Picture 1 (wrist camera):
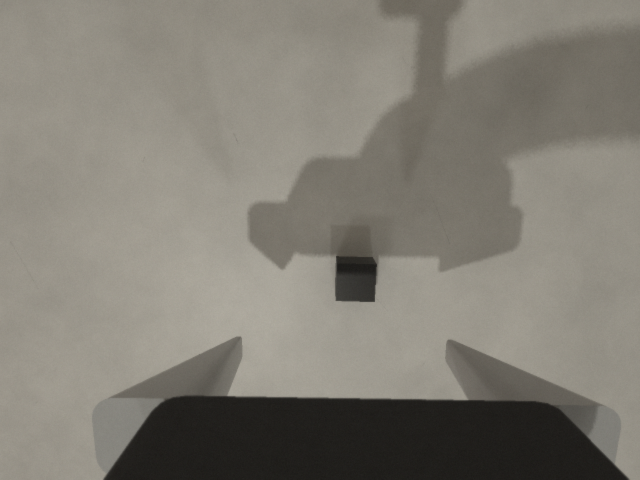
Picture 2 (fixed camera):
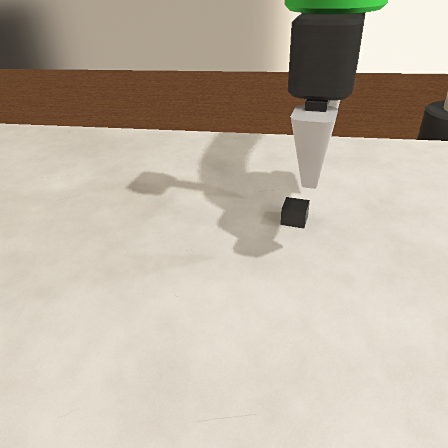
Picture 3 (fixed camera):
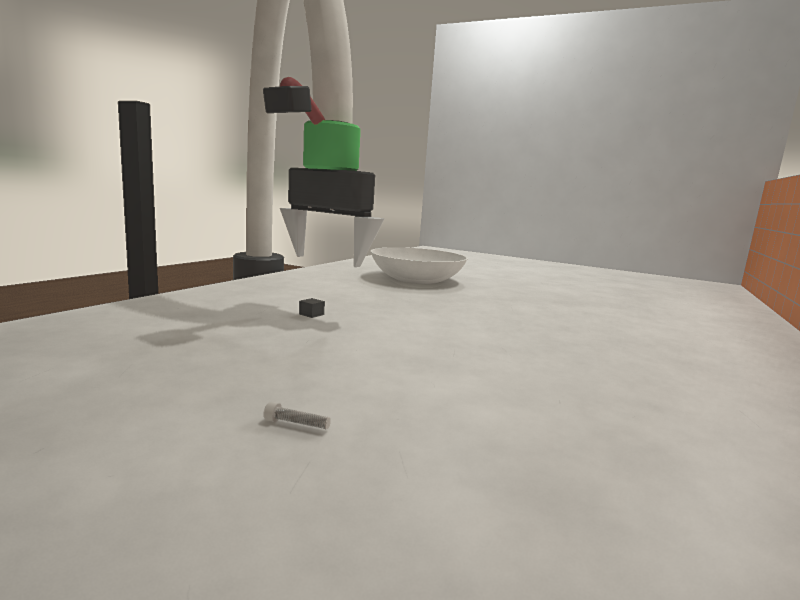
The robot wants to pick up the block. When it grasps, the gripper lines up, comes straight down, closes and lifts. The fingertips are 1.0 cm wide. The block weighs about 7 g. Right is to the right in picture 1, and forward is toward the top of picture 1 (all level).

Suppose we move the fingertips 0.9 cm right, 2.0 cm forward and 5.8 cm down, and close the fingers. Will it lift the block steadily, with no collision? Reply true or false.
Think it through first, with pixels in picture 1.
Open fingertips: (277, 267) and (430, 269)
Their height above the table: 0.6 cm
Way in: clear.
The fingers overlap it by 1.1 cm from their tips.
Width at the pads: 2.1 cm
Once gripped, the pads press on it head-on.
Weight: about 7 g
Center of mass: (354, 278), 0.5 cm horizontally from the middle of where it's gripped
The pads can hold that.
Answer: true

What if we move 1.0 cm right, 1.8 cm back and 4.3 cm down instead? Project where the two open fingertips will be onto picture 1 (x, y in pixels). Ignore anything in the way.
(278, 342) and (437, 344)

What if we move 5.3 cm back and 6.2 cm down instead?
(266, 380) and (408, 383)

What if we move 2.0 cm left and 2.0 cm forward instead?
(193, 301) and (400, 304)
